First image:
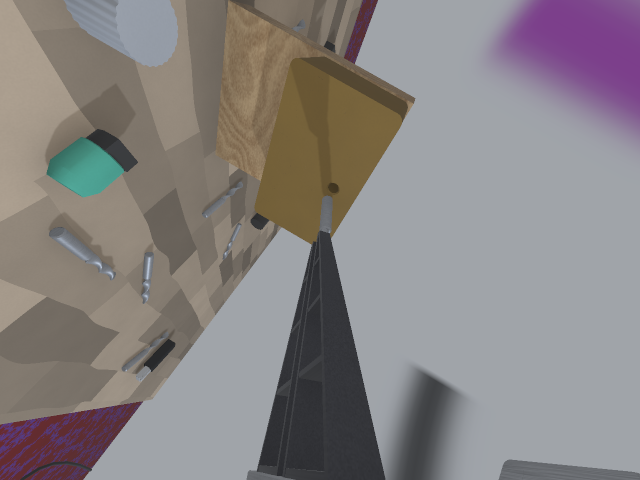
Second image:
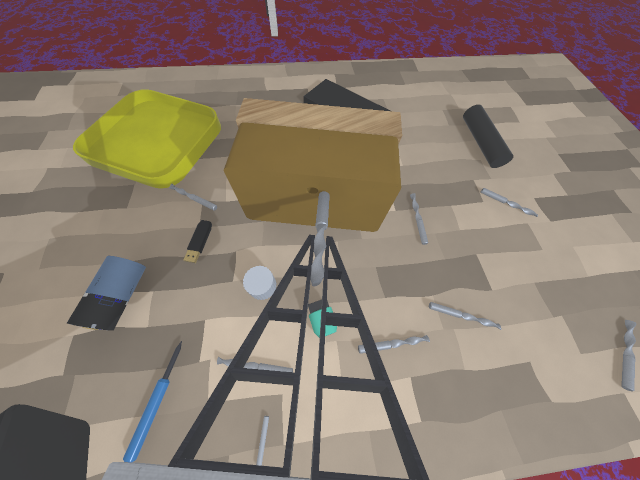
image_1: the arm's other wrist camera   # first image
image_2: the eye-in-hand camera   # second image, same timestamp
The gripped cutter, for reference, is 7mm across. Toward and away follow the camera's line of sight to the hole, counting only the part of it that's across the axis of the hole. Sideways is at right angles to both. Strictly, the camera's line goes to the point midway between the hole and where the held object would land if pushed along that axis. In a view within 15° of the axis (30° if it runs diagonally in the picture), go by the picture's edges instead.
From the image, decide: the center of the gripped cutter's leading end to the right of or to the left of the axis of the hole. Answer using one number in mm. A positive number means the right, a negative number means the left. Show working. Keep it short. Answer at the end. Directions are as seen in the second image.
Leading end at (324, 195), hole at (312, 191)
Gap along the axis ≈ 2.1 mm
Pushed straight in, it lands at (324, 192)
Its miss has a component of 12.0 px to the right
Scale that way ≈ 1.51 px/mm
Offset = 12.0 / 1.51 = 7.9 mm
So: 7.9

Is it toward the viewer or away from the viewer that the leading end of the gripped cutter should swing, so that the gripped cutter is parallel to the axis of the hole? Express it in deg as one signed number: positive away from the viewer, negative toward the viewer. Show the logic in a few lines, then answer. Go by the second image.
If it were straight, the gripped cutter would be seen about 55° from end-on
It's seen about 37° from end-on
Its rear end leans 55 - 37 = 18° toward the viewer, so its leading end points away from the viewer
So: -18
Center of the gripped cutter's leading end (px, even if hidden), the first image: (327, 199)
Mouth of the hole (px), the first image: (333, 188)
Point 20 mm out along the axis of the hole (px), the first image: (322, 203)
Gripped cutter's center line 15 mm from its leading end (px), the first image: (326, 214)
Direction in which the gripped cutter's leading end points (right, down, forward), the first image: [0.06, -0.71, 0.71]
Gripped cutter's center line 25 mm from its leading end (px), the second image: (322, 220)
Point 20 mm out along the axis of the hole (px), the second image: (308, 217)
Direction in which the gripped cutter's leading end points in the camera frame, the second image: [0.06, -0.71, 0.71]
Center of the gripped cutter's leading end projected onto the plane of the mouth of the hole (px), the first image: (328, 197)

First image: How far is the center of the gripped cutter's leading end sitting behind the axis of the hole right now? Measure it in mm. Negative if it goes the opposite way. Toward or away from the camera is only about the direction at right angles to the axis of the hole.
7.9

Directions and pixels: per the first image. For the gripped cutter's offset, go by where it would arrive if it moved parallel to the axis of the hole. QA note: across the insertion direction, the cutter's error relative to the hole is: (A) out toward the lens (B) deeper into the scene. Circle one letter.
B
